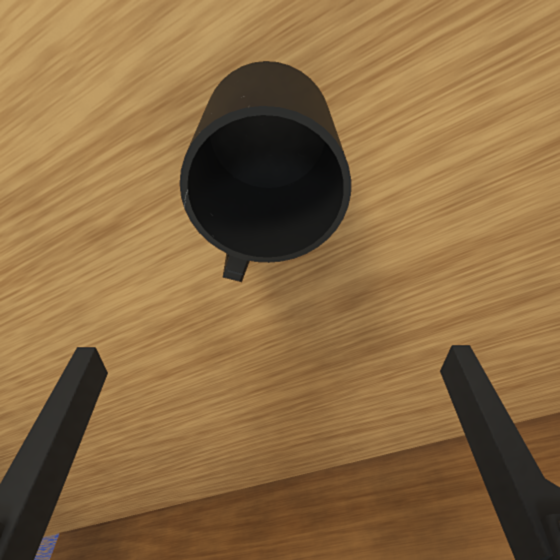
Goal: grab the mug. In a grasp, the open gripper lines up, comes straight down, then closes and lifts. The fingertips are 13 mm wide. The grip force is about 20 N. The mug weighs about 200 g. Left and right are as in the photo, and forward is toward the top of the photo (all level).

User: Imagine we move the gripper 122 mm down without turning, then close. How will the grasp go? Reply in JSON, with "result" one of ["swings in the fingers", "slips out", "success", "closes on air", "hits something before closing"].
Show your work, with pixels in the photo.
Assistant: Open fingertips: [179, 176] and [369, 176]
Their height above the table: 49 mm
Way in: clear.
The fingers overlap it by 32 mm from their tips.
Width at the pads: 77 mm
Once gripped, the pads press on it head-on.
Weight: about 200 g
Center of mass: [264, 164], 1 mm horizontally from the middle of where it's gripped
The pads can hold that.
Answer: {"result": "success"}
